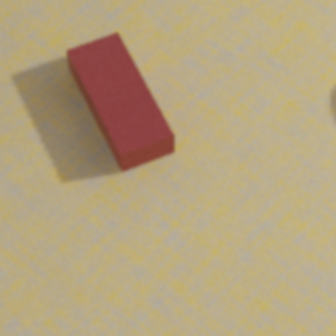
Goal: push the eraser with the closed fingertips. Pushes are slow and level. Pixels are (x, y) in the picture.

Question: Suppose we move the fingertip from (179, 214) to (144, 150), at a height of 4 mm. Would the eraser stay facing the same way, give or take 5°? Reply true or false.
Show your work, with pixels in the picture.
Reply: In the picture, it goes mostly up.
The center of mass is at (119, 100).
The push's line passes through the center of mass.
Pushing up, through the center of mass, slides it with almost no turn.
Answer: true
